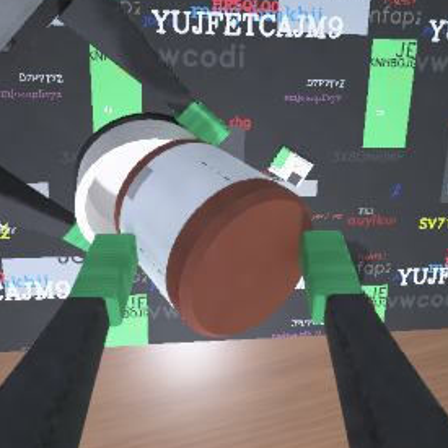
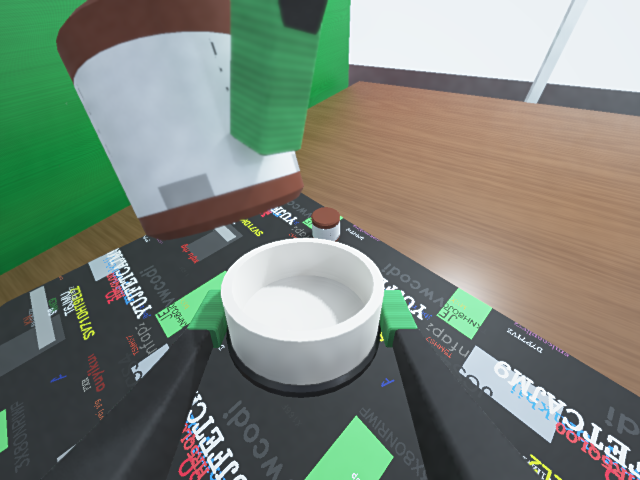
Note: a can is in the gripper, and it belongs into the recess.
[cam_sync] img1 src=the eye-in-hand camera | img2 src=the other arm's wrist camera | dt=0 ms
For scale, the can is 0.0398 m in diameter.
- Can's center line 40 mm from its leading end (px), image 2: (169, 42)
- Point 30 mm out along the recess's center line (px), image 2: (302, 194)
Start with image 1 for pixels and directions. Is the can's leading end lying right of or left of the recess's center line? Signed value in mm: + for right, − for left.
7.8
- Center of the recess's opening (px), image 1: (152, 205)
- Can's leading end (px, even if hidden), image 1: (175, 198)
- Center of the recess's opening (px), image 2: (303, 276)
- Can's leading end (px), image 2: (233, 214)
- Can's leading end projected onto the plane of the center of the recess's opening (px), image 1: (164, 158)
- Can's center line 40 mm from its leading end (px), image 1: (257, 269)
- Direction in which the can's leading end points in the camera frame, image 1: [-0.58, -0.34, 0.74]
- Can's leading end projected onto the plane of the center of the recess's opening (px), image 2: (246, 295)
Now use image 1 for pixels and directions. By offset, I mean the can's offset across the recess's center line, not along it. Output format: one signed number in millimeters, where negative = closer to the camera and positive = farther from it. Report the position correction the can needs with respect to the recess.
18.7
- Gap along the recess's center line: 27.9 mm
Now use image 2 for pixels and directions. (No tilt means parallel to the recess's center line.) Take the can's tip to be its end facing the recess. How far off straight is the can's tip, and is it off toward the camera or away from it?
16°, toward the camera
